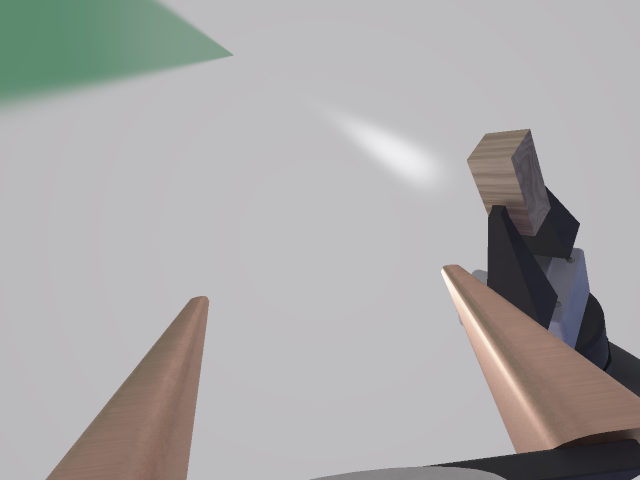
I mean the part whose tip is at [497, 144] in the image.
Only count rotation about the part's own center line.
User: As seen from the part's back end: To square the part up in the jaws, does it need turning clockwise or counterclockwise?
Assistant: Clockwise
